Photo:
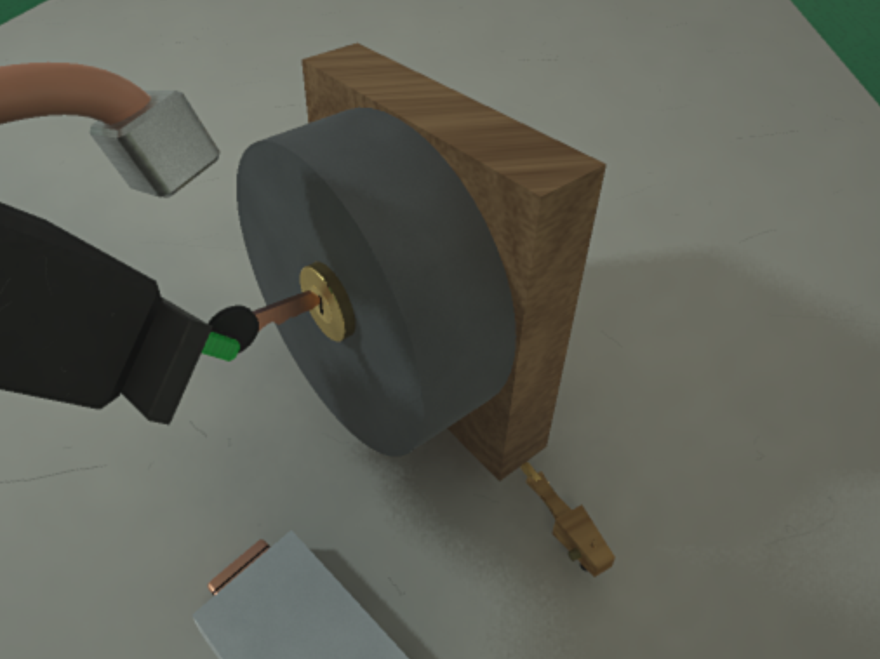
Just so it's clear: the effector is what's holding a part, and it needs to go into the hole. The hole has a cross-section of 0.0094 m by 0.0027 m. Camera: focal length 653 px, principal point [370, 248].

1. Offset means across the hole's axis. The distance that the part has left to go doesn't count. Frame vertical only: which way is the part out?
Toward the top
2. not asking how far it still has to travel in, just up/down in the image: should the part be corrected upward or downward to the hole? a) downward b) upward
a
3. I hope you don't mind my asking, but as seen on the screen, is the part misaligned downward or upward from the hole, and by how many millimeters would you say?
Upward, 2 mm
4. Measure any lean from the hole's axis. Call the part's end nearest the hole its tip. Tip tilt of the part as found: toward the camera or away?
As found, the tip is tilted 5° away from the camera.
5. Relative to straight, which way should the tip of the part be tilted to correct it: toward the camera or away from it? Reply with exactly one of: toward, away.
toward
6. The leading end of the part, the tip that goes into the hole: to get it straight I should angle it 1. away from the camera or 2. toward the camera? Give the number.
2
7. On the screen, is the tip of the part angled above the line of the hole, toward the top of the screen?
No
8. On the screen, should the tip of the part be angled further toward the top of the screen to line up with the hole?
Yes
